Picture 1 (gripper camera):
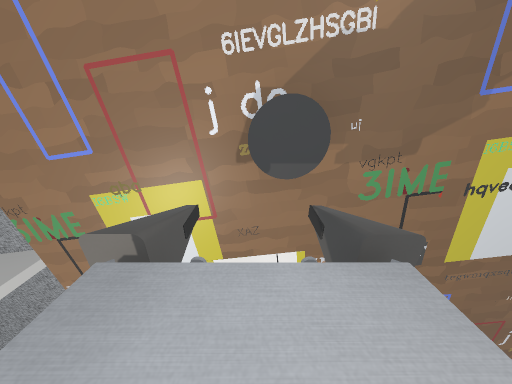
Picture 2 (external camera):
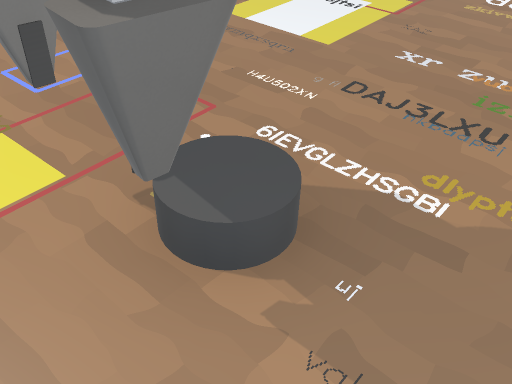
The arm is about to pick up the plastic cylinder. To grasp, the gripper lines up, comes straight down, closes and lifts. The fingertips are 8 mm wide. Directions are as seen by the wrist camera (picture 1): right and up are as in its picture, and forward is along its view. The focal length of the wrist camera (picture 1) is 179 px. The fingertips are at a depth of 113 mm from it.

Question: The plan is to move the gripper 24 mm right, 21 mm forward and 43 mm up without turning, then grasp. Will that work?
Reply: Yes
